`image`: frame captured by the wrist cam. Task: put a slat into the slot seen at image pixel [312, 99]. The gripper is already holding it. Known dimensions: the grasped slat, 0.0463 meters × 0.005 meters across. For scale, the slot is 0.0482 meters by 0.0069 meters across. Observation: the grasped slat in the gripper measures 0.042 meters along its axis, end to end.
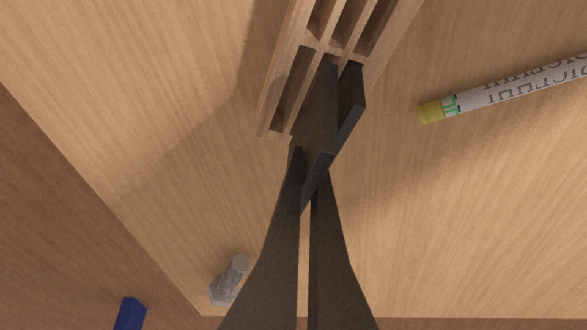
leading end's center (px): [310, 109]
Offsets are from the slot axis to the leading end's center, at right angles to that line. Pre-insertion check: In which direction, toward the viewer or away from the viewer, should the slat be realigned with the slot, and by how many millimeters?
Away from the viewer, 7.1 mm
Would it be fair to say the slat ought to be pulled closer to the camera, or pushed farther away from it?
pushed
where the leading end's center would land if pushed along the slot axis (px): [311, 86]
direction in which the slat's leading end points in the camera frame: [0.08, -0.77, 0.63]
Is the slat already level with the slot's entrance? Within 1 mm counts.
no
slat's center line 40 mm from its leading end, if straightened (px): [308, 190]
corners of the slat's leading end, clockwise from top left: [324, 60], [338, 64], [299, 147], [289, 144]
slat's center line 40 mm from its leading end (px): [304, 191]
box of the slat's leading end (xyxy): [289, 60, 338, 147]
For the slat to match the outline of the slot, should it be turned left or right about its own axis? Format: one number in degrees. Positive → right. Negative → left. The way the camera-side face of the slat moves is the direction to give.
+1
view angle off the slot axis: 40 deg
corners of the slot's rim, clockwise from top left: [324, 51], [341, 56], [302, 138], [288, 134]
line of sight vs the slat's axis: 42 deg
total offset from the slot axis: 7.1 mm
